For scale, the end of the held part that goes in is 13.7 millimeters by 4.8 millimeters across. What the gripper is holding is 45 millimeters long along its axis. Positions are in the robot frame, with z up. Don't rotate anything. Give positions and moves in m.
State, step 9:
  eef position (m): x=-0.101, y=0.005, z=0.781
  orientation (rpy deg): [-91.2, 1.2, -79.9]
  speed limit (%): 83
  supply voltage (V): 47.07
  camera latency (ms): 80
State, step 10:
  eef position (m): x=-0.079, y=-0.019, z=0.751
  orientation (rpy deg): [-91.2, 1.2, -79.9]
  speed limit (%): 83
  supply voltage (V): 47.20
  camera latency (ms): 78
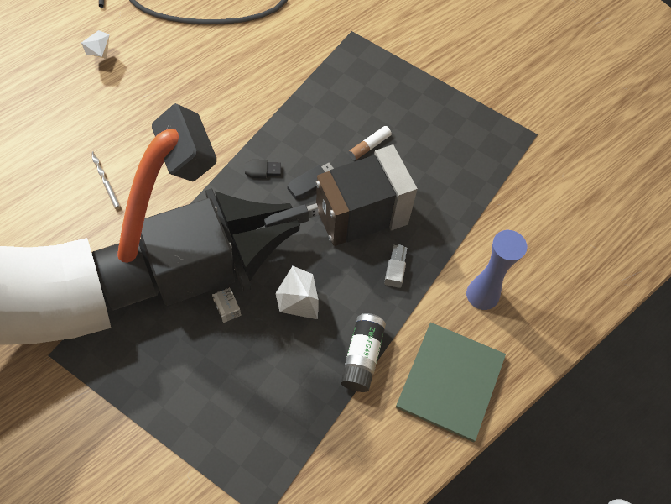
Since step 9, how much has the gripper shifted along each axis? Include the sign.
x=0.022, y=-0.024, z=-0.030
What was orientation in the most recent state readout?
[-91.2, 1.2, -79.9]
